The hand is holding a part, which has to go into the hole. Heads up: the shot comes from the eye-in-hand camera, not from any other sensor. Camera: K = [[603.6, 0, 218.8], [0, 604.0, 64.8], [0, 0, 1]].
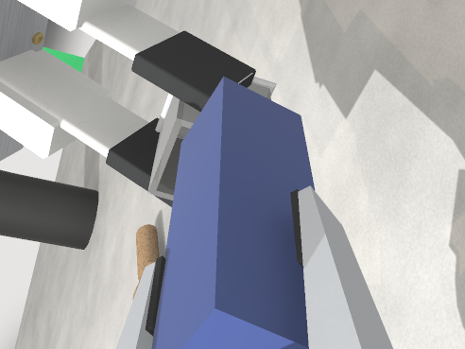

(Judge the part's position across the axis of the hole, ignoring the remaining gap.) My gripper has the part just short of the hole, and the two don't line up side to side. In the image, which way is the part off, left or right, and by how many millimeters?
Right, 8 mm
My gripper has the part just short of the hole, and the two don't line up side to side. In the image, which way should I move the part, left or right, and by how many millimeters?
Left, 8 mm
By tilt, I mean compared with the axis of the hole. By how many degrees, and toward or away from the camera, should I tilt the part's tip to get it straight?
3 degrees, toward the camera.
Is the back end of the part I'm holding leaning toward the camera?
Yes.
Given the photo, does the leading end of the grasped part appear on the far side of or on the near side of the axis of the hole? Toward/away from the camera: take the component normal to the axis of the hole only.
Near side
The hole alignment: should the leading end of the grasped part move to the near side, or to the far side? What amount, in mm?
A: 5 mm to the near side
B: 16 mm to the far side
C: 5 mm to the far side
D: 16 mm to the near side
B
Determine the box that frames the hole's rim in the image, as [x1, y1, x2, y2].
[156, 125, 265, 213]
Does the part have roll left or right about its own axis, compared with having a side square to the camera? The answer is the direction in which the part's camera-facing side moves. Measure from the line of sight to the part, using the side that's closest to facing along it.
Right
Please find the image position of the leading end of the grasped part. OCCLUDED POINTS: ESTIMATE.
[240, 129]
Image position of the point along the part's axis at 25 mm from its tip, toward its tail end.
[241, 188]
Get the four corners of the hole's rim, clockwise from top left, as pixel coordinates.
[181, 125], [265, 151], [235, 213], [156, 190]
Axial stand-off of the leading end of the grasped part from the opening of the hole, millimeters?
1 mm
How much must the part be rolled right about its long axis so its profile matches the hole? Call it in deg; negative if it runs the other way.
-10
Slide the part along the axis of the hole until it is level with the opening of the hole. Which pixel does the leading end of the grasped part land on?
[240, 126]
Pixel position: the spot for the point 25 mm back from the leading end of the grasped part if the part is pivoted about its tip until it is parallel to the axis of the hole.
[239, 193]
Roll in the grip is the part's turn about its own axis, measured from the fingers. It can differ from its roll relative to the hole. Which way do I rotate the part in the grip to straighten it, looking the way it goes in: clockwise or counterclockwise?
clockwise
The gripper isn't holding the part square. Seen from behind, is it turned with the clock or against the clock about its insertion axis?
It's turned against the clock.
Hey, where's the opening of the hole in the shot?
[209, 171]
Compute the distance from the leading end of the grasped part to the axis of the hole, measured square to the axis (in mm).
18
